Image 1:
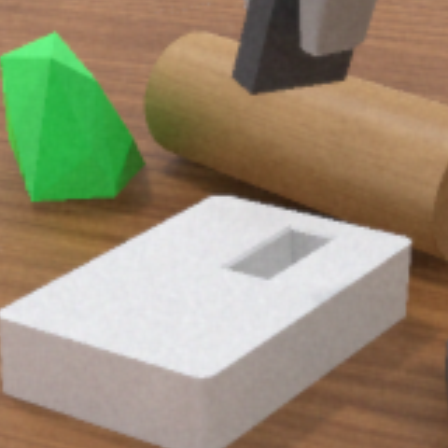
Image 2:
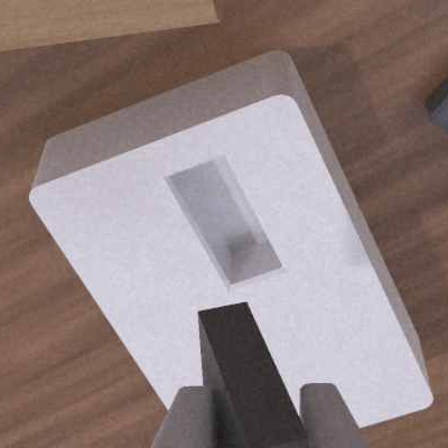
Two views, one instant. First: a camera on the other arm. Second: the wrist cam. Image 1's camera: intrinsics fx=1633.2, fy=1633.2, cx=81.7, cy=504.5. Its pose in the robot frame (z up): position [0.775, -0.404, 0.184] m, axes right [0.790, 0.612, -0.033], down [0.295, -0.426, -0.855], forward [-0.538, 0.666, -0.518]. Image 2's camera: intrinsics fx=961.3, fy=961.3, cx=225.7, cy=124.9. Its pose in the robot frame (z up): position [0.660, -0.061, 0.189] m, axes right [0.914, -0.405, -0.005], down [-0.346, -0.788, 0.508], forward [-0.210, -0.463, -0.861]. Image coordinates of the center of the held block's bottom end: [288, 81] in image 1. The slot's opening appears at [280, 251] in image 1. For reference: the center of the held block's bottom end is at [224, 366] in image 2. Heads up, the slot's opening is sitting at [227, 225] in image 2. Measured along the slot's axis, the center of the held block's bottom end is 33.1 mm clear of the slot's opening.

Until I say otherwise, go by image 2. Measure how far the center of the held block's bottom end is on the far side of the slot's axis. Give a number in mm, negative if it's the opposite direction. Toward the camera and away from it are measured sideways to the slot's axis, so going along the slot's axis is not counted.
-0.8
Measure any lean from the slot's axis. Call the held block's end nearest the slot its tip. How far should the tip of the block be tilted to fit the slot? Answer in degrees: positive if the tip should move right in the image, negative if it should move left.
+14.7°
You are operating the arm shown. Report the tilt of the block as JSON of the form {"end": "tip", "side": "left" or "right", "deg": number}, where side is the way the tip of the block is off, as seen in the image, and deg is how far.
{"end": "tip", "side": "left", "deg": 14.7}
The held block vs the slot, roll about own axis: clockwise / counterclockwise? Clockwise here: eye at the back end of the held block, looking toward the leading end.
clockwise
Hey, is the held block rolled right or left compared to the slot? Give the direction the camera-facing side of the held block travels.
right
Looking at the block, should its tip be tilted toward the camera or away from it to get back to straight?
toward
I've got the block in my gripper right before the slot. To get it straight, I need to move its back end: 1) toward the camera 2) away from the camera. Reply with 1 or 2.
2
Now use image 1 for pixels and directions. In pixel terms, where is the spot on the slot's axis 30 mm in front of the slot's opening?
[285, 99]
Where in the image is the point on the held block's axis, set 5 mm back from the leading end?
[294, 57]
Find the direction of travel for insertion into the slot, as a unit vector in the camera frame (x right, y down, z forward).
[0.03, 0.85, 0.52]
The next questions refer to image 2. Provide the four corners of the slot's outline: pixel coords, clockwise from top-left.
[169, 178], [224, 158], [283, 269], [231, 287]
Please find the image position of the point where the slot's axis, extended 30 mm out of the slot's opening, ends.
[227, 354]
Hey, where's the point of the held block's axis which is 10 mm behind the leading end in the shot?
[244, 417]
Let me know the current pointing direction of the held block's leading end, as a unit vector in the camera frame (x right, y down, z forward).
[-0.25, -0.43, 0.87]
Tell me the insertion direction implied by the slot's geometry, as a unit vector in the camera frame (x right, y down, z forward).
[0.01, -0.51, 0.86]
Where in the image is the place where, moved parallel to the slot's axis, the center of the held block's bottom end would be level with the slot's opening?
[226, 221]
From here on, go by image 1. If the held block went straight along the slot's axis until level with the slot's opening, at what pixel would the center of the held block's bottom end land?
[282, 250]
